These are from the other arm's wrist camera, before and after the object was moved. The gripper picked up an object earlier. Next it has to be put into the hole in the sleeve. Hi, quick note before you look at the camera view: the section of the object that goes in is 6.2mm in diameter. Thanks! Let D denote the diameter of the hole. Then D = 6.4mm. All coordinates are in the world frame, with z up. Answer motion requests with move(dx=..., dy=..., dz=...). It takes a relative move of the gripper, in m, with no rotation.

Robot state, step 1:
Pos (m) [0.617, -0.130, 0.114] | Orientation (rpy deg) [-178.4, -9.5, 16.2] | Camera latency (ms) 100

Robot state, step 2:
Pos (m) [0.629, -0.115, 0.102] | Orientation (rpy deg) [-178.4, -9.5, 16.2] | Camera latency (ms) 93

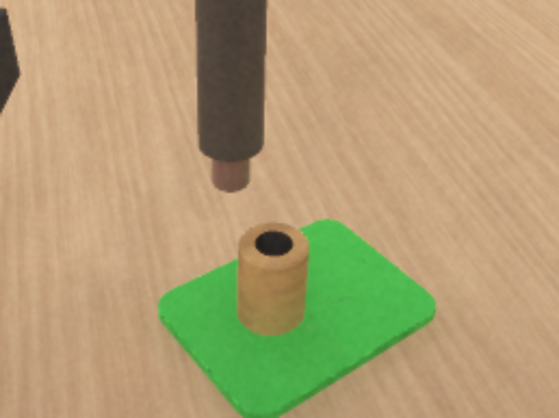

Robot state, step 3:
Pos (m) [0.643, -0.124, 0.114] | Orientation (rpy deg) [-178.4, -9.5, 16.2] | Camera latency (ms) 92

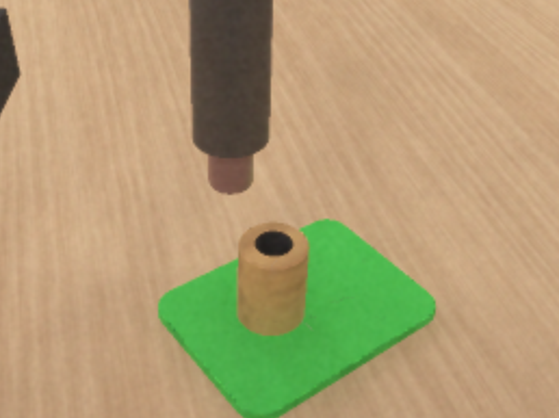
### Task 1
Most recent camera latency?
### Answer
92 ms
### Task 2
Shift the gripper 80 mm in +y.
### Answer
move(dx=0.000, dy=0.080, dz=0.000)
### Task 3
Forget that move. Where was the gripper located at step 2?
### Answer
[0.629, -0.115, 0.102]
